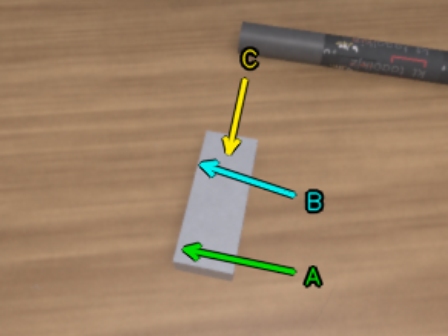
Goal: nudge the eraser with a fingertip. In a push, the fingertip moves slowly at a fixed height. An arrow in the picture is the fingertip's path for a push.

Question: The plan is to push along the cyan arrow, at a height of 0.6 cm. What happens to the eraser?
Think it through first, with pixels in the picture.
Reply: The push goes from (293, 194) to (202, 164).
In the picture, it goes mostly left.
The center of mass is at (218, 201).
The push's line passes above the center of mass.
Pushing left, above the center of mass, turns it counterclockwise.
Answer: It slides, and turns counterclockwise by about 45° (seen from above).
